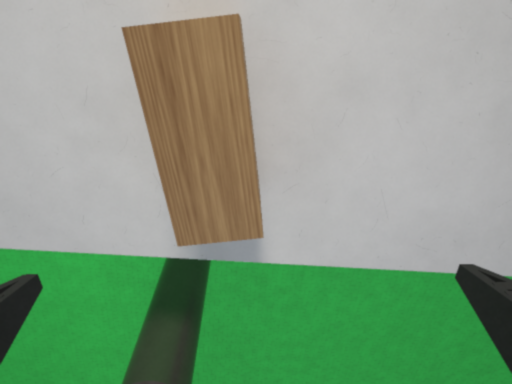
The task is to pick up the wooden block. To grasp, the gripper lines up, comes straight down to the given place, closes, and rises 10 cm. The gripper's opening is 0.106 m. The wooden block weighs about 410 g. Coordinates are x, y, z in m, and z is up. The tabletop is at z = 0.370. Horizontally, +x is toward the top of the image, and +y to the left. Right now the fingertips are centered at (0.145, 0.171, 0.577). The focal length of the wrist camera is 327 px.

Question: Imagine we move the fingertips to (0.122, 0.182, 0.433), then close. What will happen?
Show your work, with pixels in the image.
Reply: Open fingertips: (154, 160) and (310, 157)
Their height above the table: 0.063 m
Way in: clear.
The fingers overlap it by 0.018 m from their tips.
Width at the pads: 0.063 m
Once gripped, the pads press on it about 10° from head-on.
Weight: about 410 g
Center of mass: (210, 130), 0.014 m horizontally from the middle of where it's gripped
The pads can hold that.
Answer: It's held firmly, and lifts cleanly.

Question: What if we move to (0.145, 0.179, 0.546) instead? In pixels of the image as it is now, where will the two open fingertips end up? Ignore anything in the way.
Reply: (69, 217) and (382, 211)

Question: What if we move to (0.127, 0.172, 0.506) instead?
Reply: (135, 206) and (358, 202)

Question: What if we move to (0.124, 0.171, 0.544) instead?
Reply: (107, 264) and (392, 258)

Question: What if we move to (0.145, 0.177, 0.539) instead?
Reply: (86, 207) and (382, 201)

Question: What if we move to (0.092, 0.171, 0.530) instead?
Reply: (133, 300) and (366, 294)
